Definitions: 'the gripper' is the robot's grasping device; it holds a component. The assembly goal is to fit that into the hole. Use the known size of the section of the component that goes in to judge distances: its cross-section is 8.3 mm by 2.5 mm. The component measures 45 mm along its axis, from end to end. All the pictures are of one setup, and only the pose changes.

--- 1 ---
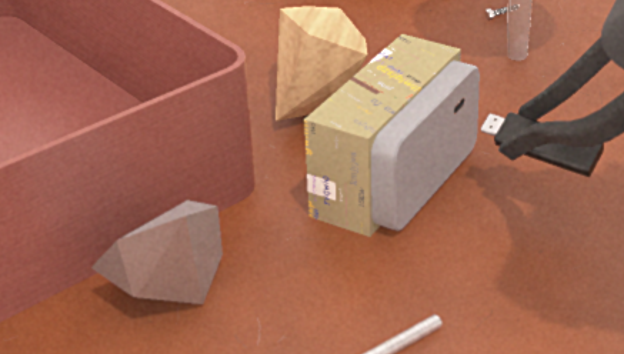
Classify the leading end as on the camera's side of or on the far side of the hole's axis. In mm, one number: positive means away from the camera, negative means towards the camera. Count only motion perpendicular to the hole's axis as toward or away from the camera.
-3.4
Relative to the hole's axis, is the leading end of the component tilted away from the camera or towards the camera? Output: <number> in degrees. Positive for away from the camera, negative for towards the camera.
+1
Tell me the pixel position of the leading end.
(485, 122)
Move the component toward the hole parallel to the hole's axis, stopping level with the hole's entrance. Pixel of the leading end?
(453, 113)

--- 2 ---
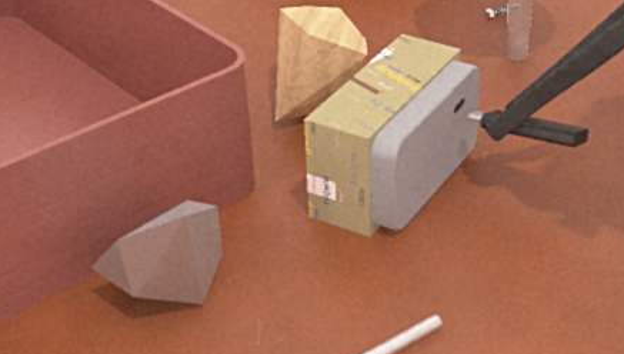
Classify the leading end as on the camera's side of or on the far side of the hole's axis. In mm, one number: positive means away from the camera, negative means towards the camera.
+1.3
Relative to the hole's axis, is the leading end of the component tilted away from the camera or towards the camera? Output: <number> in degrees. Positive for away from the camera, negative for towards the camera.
+6
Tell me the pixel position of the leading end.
(472, 115)
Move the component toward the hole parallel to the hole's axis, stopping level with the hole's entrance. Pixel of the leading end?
(458, 111)

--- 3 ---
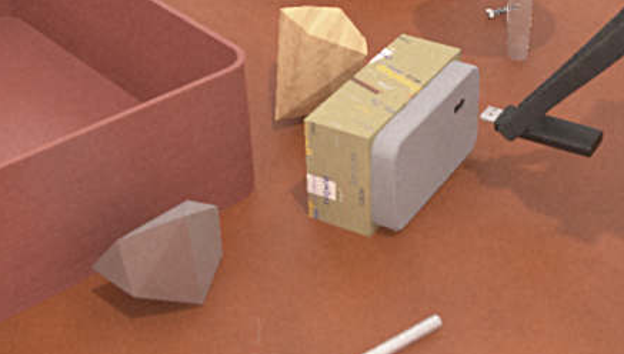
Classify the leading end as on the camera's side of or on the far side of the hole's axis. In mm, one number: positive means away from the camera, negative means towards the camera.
0.0
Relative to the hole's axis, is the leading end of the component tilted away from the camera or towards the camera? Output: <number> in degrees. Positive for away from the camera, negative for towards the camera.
0
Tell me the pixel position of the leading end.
(484, 112)
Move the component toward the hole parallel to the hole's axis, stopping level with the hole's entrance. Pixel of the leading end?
(459, 105)
